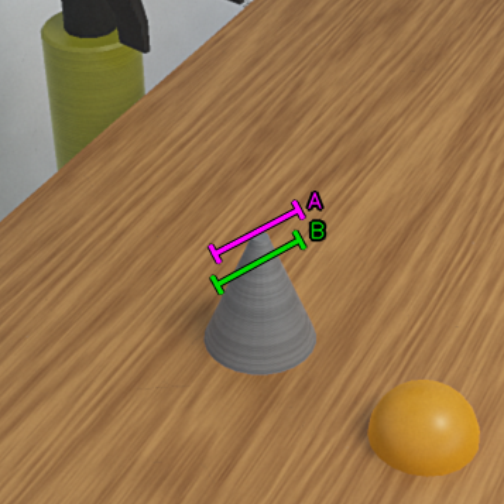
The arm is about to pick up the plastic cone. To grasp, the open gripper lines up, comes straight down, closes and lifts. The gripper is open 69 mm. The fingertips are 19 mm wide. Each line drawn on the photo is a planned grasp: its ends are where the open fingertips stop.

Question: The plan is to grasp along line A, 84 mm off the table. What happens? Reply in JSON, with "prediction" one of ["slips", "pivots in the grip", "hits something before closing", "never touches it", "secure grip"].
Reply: {"prediction": "never touches it"}
